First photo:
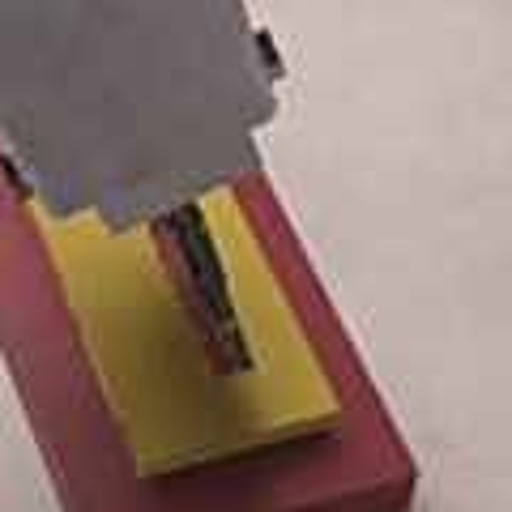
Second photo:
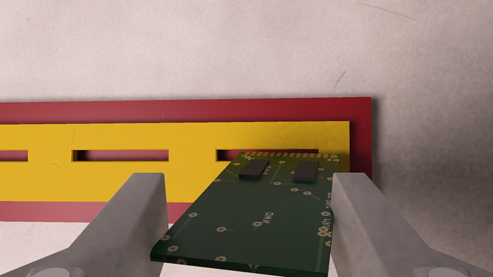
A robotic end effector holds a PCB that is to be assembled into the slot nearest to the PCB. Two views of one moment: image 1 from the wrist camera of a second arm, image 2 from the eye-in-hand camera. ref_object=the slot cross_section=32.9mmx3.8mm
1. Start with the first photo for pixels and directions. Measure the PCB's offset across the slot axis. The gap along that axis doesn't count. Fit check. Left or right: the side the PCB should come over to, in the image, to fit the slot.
Left
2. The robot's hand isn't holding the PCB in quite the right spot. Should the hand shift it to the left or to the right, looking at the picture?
It should shift it to the left.
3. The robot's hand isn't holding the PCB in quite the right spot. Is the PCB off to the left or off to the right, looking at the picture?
It's off to the right.
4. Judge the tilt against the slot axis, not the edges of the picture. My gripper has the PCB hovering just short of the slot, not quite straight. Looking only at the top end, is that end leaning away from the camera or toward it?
Away from the camera.
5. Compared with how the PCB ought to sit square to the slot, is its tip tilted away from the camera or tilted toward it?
Toward it
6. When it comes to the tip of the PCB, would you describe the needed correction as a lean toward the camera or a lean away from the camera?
Away
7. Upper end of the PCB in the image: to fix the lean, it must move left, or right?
right
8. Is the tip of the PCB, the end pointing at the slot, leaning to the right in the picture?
Yes
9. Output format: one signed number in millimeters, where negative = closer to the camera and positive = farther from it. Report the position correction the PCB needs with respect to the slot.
6
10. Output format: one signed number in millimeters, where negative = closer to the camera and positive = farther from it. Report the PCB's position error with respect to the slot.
-6
